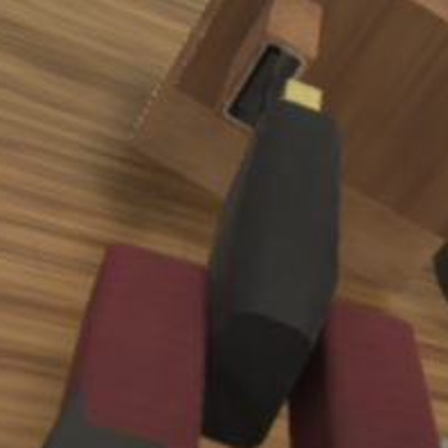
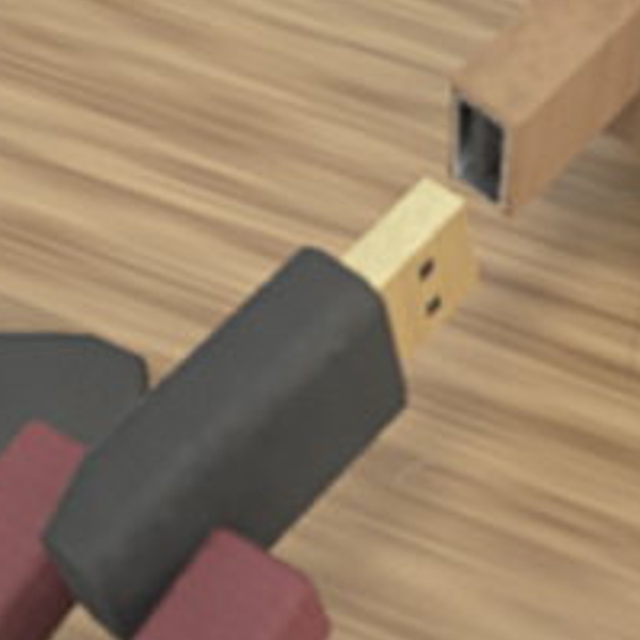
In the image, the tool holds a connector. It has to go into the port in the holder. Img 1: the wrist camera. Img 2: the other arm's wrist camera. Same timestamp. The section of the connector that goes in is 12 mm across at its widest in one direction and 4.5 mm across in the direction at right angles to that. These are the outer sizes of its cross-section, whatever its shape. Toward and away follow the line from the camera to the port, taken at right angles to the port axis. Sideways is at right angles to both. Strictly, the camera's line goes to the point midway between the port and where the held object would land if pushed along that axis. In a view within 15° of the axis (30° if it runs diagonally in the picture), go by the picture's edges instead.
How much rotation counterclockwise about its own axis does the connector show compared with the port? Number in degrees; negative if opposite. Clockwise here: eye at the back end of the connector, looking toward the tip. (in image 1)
+9
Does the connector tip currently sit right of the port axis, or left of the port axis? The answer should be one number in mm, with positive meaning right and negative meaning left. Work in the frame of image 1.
+4.2
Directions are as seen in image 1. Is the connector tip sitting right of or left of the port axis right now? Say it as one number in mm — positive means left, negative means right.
-4.2
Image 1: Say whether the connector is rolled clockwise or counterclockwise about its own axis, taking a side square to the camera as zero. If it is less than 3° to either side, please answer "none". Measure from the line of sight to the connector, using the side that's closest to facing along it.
Clockwise
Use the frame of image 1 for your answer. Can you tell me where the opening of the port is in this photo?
(263, 87)
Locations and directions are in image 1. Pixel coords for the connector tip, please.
(288, 123)
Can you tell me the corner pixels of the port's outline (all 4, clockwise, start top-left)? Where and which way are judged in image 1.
(269, 41), (303, 60), (257, 131), (225, 113)
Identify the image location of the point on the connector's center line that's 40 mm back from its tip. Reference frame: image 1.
(249, 361)
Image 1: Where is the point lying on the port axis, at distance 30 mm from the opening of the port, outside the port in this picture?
(231, 215)
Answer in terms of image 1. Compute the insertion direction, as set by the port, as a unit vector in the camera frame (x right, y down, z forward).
[0.13, -0.37, 0.92]
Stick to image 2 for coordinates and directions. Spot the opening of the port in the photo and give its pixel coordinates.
(480, 153)
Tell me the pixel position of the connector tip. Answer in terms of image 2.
(453, 230)
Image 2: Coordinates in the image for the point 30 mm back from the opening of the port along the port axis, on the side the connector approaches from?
(244, 384)
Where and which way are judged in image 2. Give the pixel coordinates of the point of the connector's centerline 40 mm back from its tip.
(110, 574)
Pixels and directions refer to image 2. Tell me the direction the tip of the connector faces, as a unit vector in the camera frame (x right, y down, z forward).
[0.66, -0.62, 0.43]
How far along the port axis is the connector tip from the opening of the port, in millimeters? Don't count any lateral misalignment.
8.3 mm
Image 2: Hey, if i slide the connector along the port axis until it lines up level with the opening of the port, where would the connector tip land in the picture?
(515, 169)
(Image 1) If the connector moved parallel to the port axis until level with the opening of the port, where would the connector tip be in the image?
(293, 94)
